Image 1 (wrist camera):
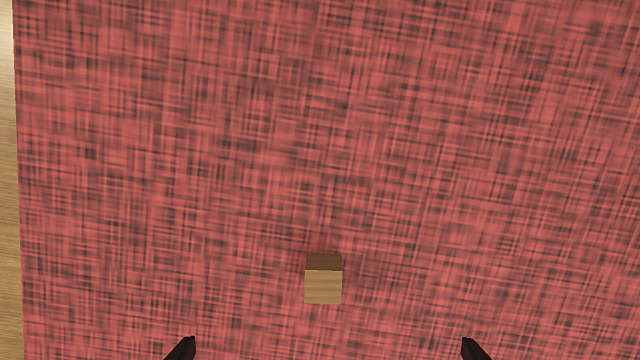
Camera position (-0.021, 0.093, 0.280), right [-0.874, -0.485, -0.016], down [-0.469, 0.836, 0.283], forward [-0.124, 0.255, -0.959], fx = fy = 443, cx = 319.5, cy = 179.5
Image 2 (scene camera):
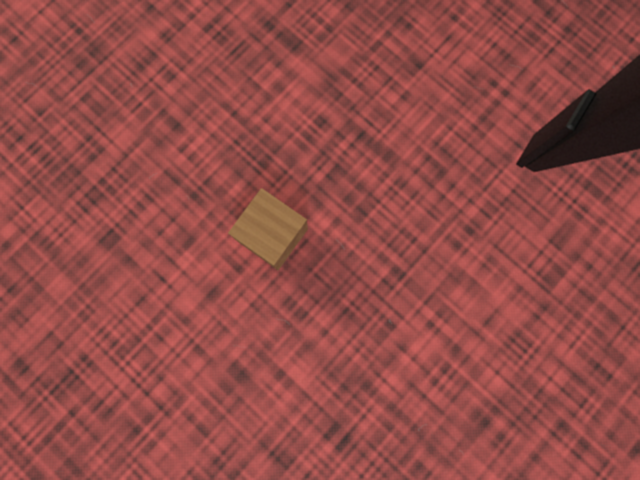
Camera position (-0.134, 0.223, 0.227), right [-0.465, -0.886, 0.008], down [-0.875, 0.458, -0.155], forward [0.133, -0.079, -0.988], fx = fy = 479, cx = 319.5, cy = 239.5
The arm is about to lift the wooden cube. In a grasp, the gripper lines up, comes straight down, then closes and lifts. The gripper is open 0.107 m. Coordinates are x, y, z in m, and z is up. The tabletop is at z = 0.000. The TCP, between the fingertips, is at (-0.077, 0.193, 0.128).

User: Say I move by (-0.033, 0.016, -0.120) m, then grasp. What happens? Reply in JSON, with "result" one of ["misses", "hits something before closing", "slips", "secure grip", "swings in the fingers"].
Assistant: {"result": "secure grip"}

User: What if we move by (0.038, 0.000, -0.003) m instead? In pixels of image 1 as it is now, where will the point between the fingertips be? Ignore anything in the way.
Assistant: (245, 299)

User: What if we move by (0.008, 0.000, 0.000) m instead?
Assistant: (311, 336)
